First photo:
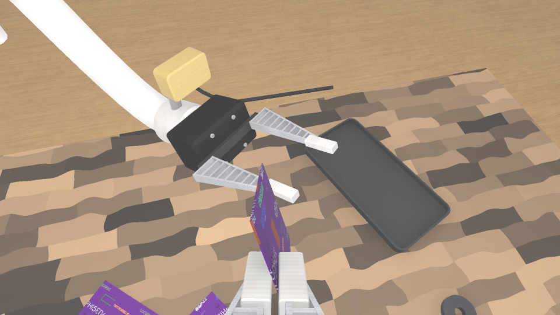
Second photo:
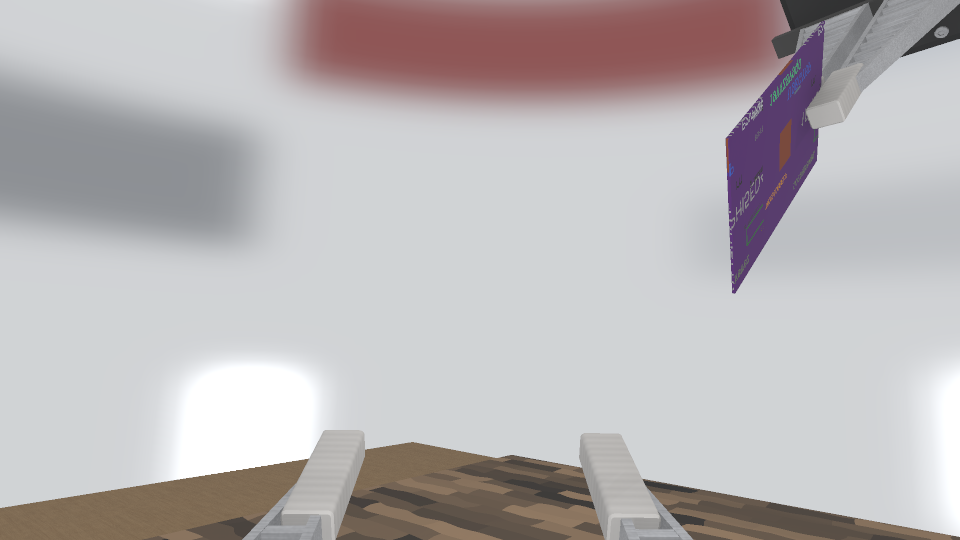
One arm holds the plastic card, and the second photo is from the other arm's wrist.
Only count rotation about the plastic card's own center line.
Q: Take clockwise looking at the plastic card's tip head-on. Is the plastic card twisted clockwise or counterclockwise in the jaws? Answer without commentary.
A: Clockwise
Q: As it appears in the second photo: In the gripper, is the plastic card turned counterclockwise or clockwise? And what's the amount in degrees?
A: Clockwise, 20°
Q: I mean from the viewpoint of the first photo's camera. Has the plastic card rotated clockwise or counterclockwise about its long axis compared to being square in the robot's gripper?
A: Counterclockwise
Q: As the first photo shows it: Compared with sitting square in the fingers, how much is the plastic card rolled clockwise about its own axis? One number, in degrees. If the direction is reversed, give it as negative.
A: -20
